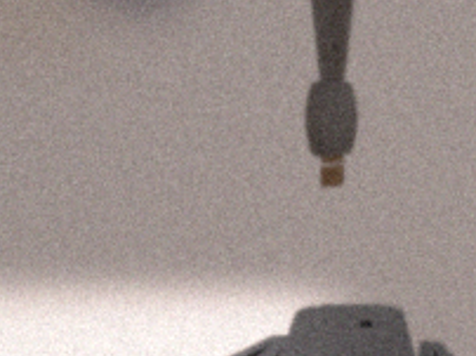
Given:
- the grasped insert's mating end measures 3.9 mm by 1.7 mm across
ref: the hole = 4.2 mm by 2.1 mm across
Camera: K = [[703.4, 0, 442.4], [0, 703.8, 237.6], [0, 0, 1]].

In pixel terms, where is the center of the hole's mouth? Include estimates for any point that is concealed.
[366, 324]

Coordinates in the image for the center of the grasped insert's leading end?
[332, 186]

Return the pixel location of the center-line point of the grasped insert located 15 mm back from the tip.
[332, 88]

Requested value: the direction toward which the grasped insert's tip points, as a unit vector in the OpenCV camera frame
[-0.04, 0.97, 0.22]

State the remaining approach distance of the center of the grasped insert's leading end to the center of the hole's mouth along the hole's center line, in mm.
21.6 mm

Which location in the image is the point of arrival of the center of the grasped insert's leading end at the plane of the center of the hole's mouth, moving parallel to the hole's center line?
[331, 320]

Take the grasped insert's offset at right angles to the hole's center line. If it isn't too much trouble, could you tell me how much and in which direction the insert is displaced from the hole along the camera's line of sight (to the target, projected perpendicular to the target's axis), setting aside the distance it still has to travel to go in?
2.8 mm away from the camera

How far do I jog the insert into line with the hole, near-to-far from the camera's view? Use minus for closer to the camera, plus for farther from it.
-2.8 mm

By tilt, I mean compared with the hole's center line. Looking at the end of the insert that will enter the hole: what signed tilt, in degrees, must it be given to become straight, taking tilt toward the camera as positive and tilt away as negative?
5°

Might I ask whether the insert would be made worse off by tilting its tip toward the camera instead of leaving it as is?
No

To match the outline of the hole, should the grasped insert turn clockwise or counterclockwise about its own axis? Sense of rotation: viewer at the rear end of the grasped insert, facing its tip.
Counterclockwise

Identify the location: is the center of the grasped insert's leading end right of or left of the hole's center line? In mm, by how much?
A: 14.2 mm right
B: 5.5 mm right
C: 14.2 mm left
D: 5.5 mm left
D
